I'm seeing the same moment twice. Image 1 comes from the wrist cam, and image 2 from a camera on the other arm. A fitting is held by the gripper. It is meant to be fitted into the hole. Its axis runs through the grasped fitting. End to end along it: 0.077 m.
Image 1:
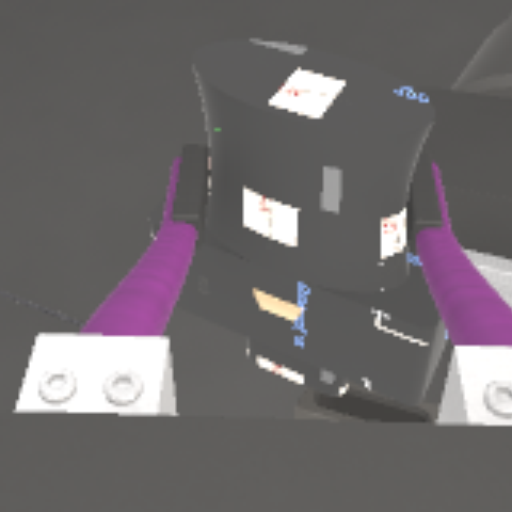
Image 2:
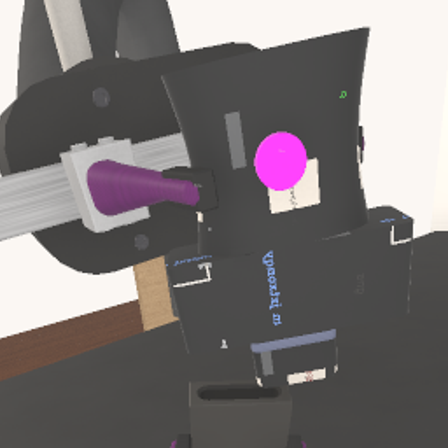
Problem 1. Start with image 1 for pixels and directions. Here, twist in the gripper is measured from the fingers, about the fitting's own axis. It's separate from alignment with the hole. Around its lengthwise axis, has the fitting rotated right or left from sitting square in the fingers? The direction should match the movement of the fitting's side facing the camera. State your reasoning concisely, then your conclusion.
Across its leading end, its midline runs from [250, 351] to [342, 391]
Square in the fingers, that would run from [245, 369] to [346, 372]
So it's rolled about 25° left
So: left
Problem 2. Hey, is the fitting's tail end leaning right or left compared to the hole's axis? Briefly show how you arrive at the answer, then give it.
Leading end at [295, 370]
50 mm back along its center line: [302, 204]
If it were straight, that would be at [271, 175]
The difference has a component of 29.8 px right
At about 5.36 px/mm, that's 29.8 / 5.36 = 5.6 mm
Its tail end leans asin(5.6 / 50) = 6° that way, so its leading end points left
So: right
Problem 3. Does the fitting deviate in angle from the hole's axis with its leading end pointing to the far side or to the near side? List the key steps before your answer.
Leading end at [295, 370]
50 mm back along its center line: [302, 204]
If it were straight, that would be at [271, 175]
The difference has a component of 26.2 px to the near side
At about 2.84 px/mm, that's 26.2 / 2.84 = 9.2 mm
Its tail end leans asin(9.2 / 50) = 11° that way, so its leading end points to the far side
So: far side
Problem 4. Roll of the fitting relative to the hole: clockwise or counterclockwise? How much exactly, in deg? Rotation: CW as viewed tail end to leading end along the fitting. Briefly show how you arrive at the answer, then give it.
Across its leading end, its midline runs from [250, 351] to [342, 391]
Matched to the hole, that would run from [250, 352] to [343, 390]
So it's rolled about 1° clockwise
So: 1 degree clockwise
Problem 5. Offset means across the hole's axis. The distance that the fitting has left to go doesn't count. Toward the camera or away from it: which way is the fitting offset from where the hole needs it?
Away
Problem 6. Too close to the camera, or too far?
Too far.
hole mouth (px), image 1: [370, 407]
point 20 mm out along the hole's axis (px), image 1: [365, 335]
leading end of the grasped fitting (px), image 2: [297, 378]
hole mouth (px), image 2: [239, 391]
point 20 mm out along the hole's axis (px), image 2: [241, 334]
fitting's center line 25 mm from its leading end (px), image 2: [289, 298]
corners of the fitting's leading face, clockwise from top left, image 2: [259, 380], [332, 367], [336, 376], [261, 389]
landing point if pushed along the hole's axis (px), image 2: [295, 390]
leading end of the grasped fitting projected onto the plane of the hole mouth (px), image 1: [297, 385]
